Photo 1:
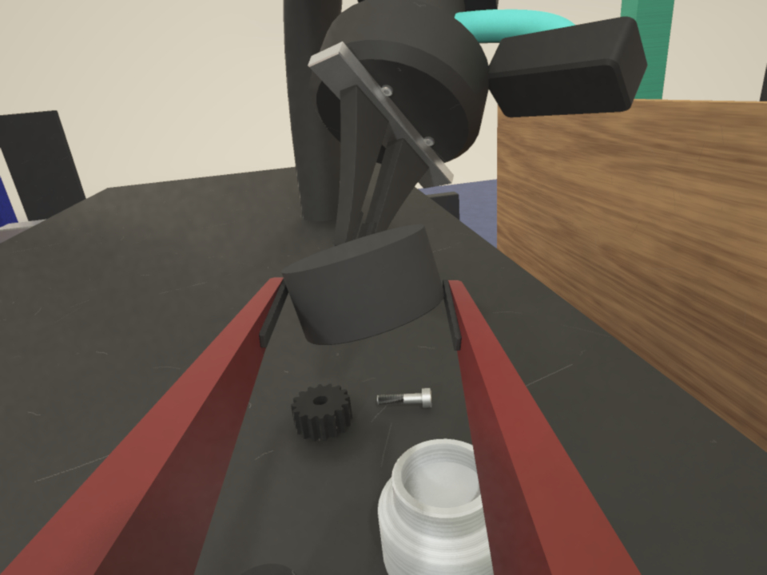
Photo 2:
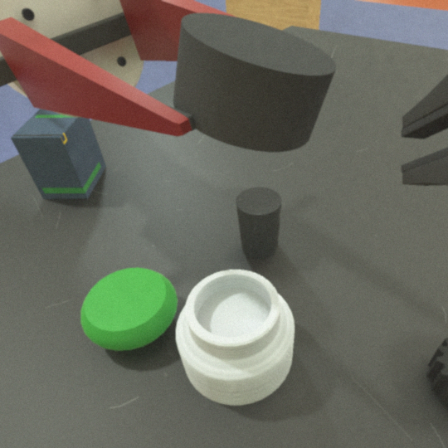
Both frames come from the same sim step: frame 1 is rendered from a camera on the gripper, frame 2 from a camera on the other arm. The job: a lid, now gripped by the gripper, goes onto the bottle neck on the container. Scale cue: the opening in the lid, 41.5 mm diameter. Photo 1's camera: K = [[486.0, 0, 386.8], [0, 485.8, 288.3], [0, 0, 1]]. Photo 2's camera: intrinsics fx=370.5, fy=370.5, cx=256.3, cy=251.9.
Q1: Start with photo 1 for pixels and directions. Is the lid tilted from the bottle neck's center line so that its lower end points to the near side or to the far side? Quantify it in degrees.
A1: 10° to the near side
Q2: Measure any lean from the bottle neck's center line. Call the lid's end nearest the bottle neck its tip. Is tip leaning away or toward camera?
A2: toward
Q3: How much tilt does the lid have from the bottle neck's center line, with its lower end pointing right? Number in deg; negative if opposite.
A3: 13
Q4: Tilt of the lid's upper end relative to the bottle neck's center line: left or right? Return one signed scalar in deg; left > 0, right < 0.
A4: 13
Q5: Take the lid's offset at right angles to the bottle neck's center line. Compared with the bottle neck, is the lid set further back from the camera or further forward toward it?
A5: Further forward
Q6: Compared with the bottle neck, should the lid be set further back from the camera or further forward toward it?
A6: Further back
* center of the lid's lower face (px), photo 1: [375, 314]
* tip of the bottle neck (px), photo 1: [444, 473]
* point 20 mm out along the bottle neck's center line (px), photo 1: [441, 431]
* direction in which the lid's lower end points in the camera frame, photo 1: [0.30, 0.93, 0.21]
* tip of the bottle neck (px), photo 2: [232, 303]
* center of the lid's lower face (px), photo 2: [243, 115]
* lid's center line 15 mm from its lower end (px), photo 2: [255, 66]
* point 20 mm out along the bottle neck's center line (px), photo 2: [228, 272]
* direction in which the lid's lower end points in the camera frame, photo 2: [-0.25, 0.71, 0.66]
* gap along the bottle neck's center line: 73.7 mm
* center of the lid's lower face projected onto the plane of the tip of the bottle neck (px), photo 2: [251, 269]
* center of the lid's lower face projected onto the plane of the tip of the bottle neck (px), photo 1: [393, 492]
